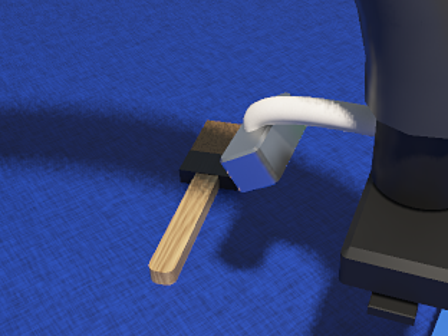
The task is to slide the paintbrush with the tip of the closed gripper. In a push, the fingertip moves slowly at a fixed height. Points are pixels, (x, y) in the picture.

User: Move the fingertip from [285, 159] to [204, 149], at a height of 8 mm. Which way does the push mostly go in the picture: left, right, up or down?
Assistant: left

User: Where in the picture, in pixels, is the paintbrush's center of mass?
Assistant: [208, 179]

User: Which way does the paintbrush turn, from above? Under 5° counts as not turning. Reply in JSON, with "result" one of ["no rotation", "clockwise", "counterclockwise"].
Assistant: {"result": "counterclockwise"}
